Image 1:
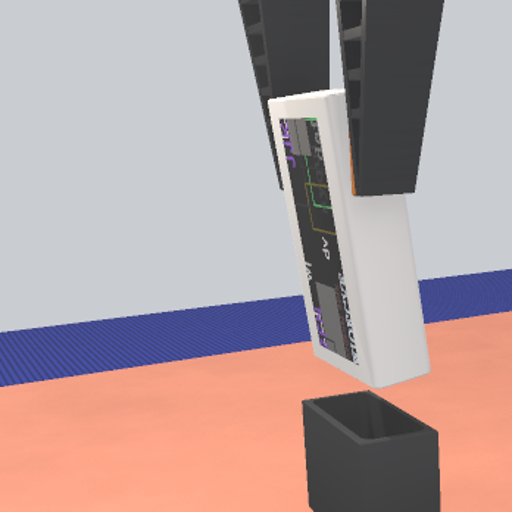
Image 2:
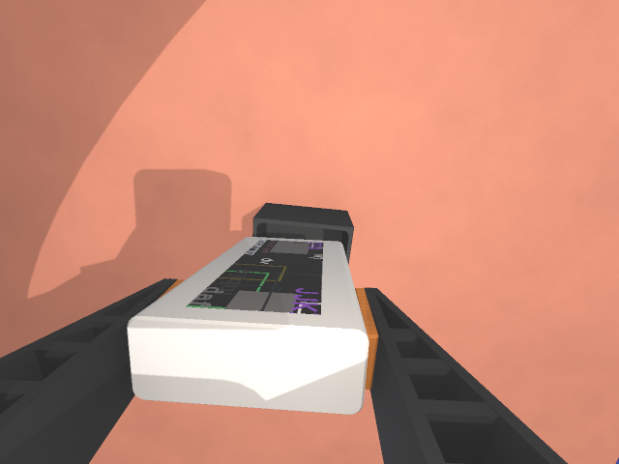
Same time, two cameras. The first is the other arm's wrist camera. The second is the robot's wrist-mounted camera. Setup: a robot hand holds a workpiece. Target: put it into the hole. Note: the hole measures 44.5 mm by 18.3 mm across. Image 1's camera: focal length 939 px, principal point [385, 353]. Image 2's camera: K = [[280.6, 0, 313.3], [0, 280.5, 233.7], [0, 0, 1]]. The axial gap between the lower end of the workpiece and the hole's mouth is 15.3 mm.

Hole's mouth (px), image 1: [365, 414]
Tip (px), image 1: [369, 363]
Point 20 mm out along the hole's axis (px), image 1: [361, 345]
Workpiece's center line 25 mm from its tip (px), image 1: [355, 276]
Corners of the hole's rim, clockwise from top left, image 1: [309, 400], [366, 391], [428, 429], [364, 440]
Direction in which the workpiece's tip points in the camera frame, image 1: [0.15, 0.94, 0.30]
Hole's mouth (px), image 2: [301, 244]
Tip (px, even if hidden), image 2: [292, 258]
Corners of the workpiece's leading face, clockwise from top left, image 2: [244, 237], [342, 242], [340, 278], [244, 273]
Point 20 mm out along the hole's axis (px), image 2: [299, 261]
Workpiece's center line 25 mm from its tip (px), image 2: [284, 277]
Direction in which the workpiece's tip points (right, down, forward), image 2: [0.04, -0.19, 0.98]
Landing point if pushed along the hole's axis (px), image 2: [295, 245]
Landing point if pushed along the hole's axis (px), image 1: [372, 416]

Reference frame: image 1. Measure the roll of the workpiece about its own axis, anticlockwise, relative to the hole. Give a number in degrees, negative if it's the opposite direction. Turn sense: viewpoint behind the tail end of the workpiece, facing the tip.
3

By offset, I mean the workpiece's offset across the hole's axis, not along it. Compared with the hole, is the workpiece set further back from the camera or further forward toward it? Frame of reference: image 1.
Further forward

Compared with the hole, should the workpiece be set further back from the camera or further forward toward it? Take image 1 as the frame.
Further back

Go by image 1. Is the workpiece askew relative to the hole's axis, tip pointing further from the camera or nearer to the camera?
Further

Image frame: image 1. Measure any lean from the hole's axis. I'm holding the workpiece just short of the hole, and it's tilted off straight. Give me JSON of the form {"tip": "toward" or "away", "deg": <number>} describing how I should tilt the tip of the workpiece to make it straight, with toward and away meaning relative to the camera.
{"tip": "toward", "deg": 5}

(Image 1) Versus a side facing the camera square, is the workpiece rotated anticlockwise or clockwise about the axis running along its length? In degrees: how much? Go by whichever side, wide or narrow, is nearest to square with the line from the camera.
Anticlockwise, 23°

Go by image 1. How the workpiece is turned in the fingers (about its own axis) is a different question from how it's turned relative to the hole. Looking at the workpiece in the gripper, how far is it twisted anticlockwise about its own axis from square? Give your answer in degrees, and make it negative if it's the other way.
0

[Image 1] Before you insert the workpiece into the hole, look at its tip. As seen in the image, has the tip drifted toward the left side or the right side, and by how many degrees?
The right side, 6 degrees

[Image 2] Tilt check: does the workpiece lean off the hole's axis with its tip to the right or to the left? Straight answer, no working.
Right

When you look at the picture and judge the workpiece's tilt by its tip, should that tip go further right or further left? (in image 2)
The tip should go further left.
